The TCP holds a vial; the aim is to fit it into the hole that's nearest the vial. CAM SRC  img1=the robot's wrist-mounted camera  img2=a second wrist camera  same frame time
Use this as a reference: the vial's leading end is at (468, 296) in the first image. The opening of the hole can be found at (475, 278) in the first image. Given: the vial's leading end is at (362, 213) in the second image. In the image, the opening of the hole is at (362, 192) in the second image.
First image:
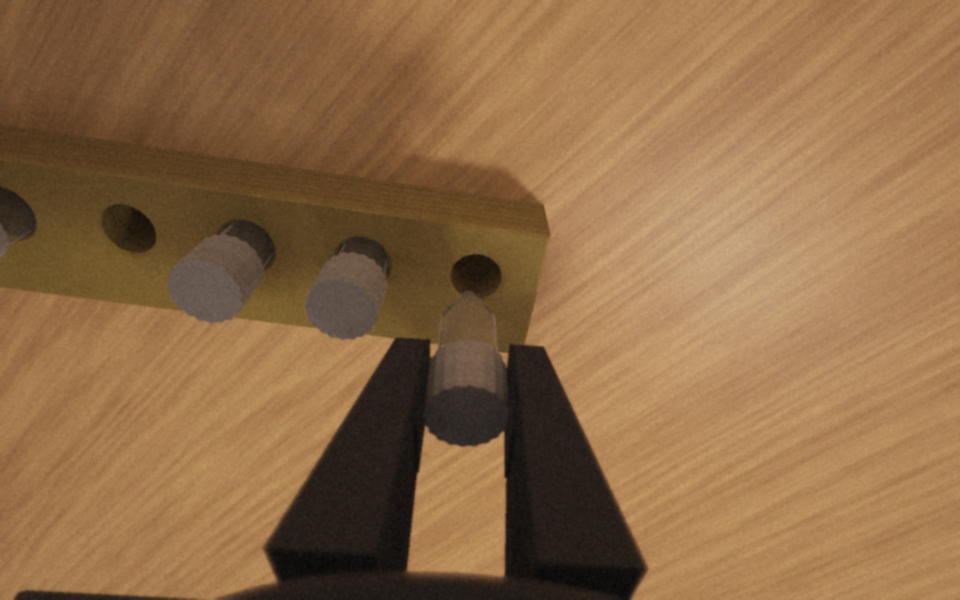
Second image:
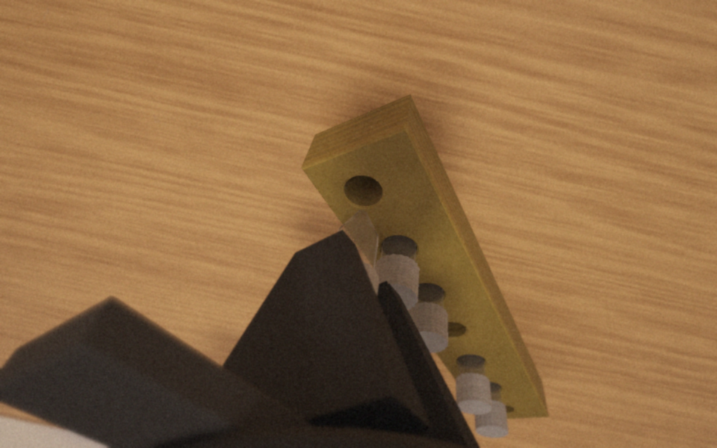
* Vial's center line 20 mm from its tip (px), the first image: (467, 349)
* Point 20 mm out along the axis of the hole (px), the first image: (473, 323)
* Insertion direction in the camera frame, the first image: [0.02, -0.52, 0.85]
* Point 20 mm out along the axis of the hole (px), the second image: (353, 236)
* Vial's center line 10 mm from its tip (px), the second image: (358, 235)
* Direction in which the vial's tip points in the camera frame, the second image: [0.13, -0.66, 0.74]
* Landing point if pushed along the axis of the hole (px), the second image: (365, 196)
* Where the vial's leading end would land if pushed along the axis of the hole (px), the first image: (469, 278)
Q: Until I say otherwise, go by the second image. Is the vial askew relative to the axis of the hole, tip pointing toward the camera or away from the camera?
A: Away
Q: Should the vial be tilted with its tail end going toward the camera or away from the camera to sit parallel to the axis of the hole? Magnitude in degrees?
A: Away, 3°
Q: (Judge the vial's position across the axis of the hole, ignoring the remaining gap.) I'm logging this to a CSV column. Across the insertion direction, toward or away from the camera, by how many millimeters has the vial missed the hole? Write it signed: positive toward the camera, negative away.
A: -1
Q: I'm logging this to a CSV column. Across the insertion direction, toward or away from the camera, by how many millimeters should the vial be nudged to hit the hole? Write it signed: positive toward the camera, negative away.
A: 1
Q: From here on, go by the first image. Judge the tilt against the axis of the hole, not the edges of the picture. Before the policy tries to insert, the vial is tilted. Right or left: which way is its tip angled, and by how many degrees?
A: Left, 2 degrees
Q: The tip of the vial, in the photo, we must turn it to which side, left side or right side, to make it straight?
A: right
